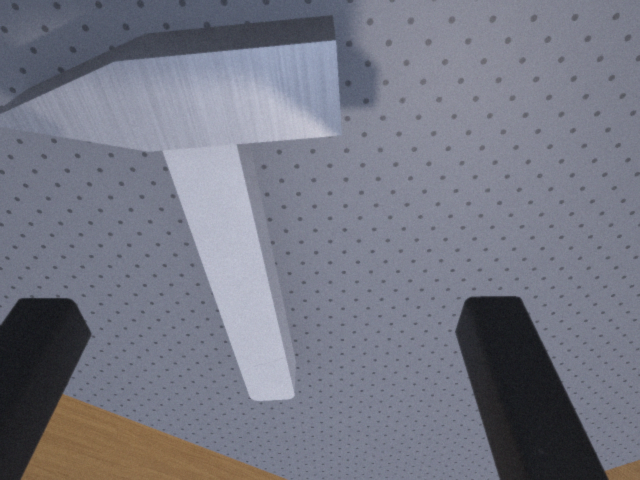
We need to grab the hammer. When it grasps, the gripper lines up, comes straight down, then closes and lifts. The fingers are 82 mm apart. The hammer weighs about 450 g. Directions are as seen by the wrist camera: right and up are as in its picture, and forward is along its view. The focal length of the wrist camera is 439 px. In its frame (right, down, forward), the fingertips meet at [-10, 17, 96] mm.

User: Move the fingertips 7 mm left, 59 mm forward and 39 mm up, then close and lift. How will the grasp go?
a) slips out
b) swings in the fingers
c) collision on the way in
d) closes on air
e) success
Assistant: b
